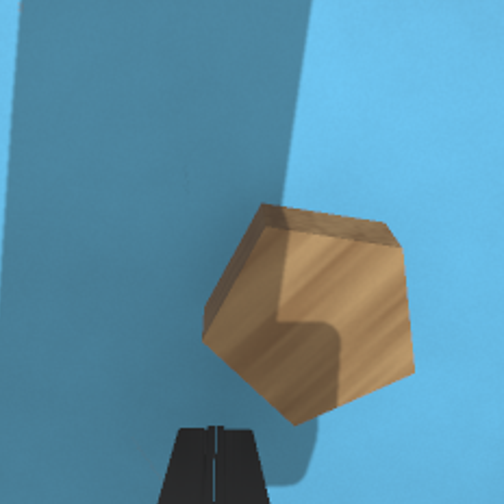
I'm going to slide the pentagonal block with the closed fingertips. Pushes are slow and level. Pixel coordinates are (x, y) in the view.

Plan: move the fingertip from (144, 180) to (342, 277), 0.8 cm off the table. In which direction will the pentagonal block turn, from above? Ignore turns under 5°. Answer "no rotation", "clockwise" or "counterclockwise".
clockwise

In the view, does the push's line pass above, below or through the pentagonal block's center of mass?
Above it
